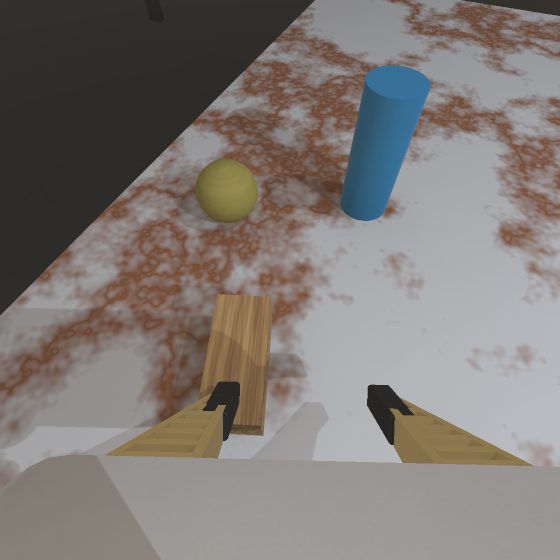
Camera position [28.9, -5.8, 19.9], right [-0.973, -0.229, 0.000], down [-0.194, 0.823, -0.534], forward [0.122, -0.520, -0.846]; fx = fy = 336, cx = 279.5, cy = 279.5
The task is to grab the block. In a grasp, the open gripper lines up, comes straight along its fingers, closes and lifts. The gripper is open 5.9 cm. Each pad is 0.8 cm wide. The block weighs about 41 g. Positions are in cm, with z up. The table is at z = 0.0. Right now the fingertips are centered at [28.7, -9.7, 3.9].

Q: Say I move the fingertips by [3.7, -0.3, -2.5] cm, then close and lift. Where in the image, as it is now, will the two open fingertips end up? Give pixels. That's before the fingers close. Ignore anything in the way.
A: [180, 382] and [288, 385]

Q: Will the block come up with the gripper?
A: Yes

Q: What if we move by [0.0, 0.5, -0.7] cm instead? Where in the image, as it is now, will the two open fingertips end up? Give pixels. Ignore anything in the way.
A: [238, 406] and [363, 409]

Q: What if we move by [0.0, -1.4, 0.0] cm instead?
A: [248, 365] and [369, 367]
